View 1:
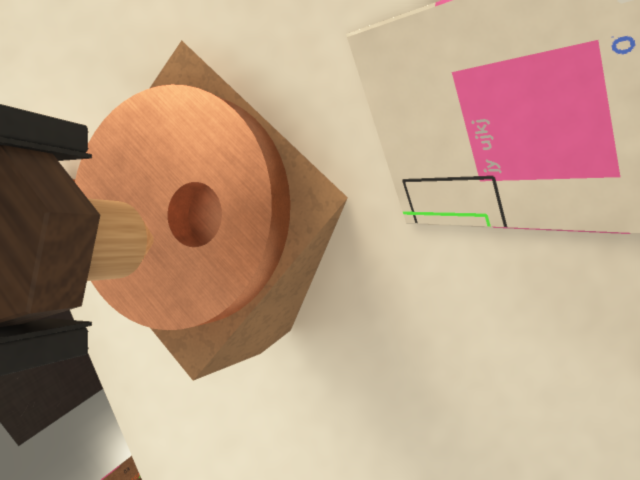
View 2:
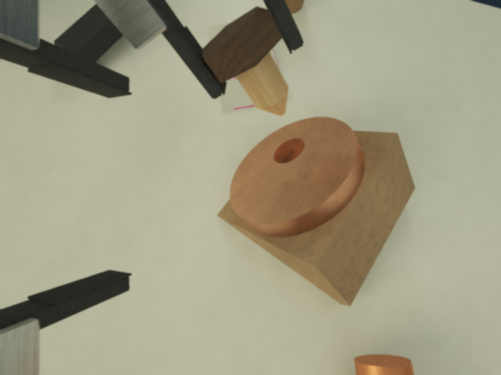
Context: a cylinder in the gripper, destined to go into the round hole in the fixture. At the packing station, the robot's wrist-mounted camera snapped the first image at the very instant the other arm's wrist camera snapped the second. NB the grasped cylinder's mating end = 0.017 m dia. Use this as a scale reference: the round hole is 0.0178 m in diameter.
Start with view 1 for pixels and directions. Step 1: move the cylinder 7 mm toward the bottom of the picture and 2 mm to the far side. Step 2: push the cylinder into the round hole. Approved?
Not yet. That move goes the wrong way. Shift the cylinder 7 mm toward the top of the picture and 2 mm to the far side. Then slide it straight in.
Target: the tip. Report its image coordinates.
[147, 239]
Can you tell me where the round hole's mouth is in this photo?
[194, 214]
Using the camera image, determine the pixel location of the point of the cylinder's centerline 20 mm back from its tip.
[80, 239]
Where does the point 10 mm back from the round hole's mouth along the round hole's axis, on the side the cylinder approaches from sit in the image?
[170, 212]
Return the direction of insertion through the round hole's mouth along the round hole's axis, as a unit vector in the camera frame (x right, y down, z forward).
[0.39, 0.00, 0.92]
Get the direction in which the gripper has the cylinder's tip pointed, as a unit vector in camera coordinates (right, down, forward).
[0.39, 0.00, 0.92]
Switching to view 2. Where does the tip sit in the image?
[282, 113]
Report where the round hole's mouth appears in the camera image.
[288, 150]
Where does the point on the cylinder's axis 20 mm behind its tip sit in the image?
[260, 77]
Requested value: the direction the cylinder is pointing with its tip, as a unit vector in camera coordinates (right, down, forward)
[0.53, 0.62, 0.58]
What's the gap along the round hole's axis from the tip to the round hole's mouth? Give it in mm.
20 mm
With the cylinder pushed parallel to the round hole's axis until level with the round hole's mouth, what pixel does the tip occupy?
[300, 143]
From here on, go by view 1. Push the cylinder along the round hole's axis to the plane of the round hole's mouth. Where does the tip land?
[197, 239]
